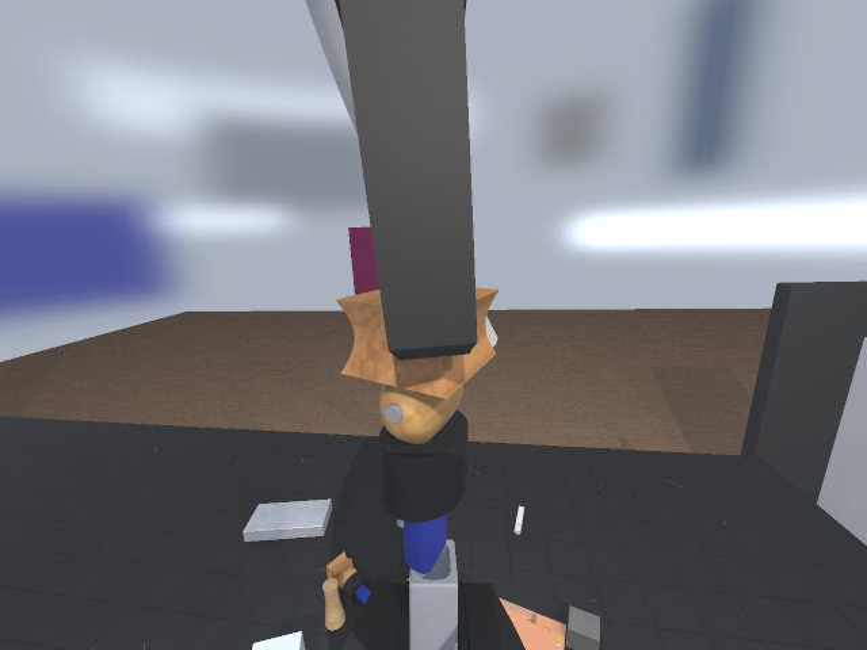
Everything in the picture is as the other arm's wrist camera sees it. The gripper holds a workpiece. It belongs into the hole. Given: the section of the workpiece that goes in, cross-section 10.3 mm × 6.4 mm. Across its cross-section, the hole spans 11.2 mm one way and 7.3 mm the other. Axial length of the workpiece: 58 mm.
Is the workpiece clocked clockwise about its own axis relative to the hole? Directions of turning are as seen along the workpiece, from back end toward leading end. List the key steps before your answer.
Across its leading end, its midline runs from (416, 550) to (436, 560)
Matched to the hole, that would run from (414, 555) to (438, 555)
So it's rolled about 28° clockwise
Answer: yes
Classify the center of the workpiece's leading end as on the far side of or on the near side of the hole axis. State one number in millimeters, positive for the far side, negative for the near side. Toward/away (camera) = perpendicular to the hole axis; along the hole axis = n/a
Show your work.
Leading end at (426, 555), hole at (433, 559)
Gap along the axis ≈ 1.0 mm
Pushed straight in, it lands at (426, 559)
Its miss has a component of 0.0 px to the near side
Scale that way ≈ 3.35 px/mm
Offset = 0.0 / 3.35 = 0.0 mm
Answer: 0.0
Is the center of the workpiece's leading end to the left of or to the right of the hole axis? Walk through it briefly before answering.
Leading end at (426, 555), hole at (433, 559)
Gap along the axis ≈ 1.0 mm
Pushed straight in, it lands at (426, 559)
Its miss has a component of 7.1 px left
Scale that way ≈ 4.59 px/mm
Offset = 7.1 / 4.59 = 1.5 mm
Answer: left
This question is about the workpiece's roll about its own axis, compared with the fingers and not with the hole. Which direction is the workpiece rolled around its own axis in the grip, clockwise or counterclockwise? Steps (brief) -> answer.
Across its leading end, its midline runs from (416, 550) to (436, 560)
Square in the fingers, that would run from (414, 555) to (438, 555)
So it's rolled about 29° clockwise
Answer: clockwise
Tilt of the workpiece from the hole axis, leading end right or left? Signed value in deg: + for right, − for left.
0
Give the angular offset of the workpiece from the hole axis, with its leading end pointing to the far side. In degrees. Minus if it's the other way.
11
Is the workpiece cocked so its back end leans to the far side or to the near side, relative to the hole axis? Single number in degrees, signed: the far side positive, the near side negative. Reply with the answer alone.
-11
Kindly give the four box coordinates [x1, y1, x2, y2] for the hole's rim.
[416, 542, 450, 579]
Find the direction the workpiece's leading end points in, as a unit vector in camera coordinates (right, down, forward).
[0.00, 0.97, 0.26]
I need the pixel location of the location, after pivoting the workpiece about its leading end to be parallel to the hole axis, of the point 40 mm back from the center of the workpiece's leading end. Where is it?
(426, 374)
